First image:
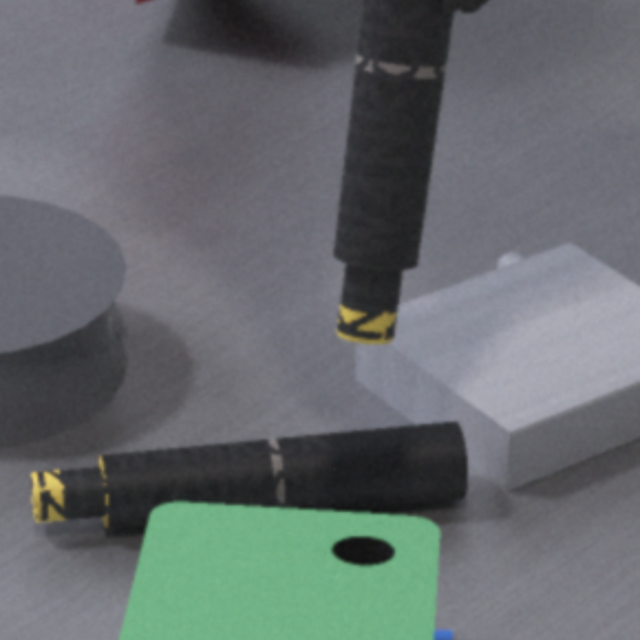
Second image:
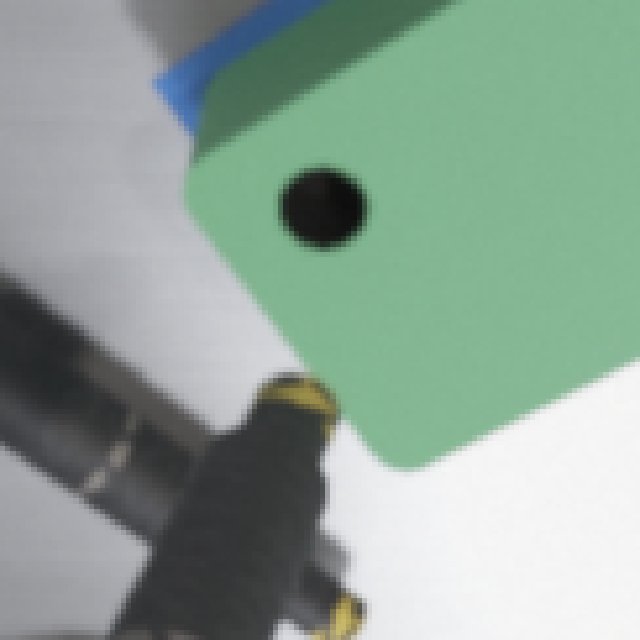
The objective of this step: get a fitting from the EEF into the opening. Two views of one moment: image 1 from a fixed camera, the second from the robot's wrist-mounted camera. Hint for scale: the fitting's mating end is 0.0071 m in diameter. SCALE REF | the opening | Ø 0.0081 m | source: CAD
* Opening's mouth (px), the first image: (363, 550)
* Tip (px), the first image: (365, 337)
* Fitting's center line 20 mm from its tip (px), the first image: (386, 177)
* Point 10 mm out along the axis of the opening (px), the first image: (366, 480)
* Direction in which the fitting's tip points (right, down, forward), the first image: [-0.09, 0.95, 0.29]
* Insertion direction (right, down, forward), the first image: [0.02, 0.89, 0.45]
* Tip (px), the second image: (298, 407)
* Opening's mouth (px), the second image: (323, 209)
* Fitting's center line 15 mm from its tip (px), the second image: (244, 525)
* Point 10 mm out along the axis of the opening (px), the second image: (315, 267)
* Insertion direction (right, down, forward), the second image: [0.09, -0.68, 0.73]
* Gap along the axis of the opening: 29.3 mm
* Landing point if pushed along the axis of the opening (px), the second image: (322, 222)
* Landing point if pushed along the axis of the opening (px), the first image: (355, 547)

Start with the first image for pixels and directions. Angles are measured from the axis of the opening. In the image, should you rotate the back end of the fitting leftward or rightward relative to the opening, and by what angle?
Leftward, 5°

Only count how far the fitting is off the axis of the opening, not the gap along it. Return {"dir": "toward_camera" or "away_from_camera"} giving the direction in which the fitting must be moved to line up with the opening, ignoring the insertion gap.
{"dir": "toward_camera"}

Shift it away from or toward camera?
Toward

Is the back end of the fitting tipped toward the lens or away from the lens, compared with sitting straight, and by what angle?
Away from the lens, 10°

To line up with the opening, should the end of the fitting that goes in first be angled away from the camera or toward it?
away

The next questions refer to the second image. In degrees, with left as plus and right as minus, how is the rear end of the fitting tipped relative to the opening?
+11°

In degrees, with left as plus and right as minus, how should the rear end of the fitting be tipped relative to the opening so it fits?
-11°
